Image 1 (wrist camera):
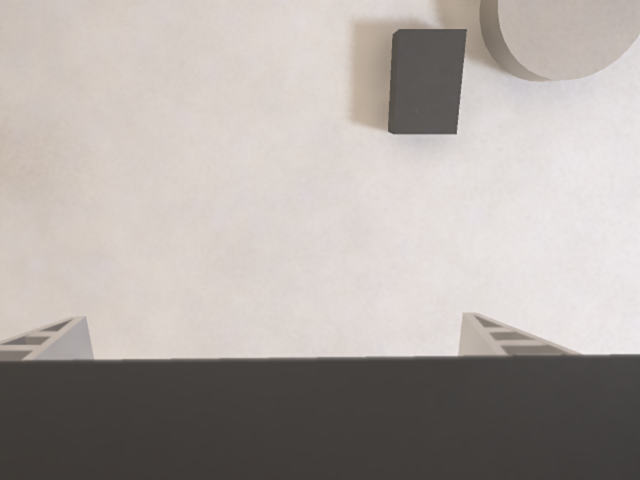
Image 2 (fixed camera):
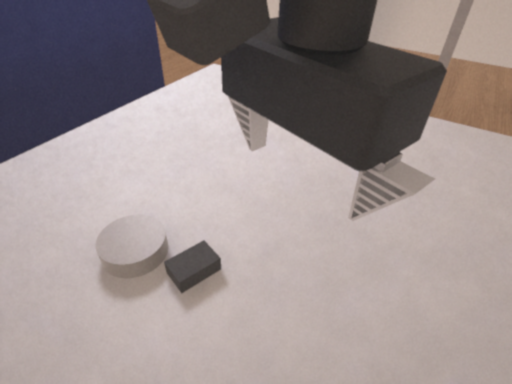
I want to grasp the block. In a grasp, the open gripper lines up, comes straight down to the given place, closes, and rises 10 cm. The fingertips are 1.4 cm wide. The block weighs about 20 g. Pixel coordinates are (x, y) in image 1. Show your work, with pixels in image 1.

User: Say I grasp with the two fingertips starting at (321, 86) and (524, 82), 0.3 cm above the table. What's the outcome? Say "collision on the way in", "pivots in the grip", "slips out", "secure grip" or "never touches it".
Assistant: Way in: a finger hits the cylinder at (552, 63).
Answer: collision on the way in
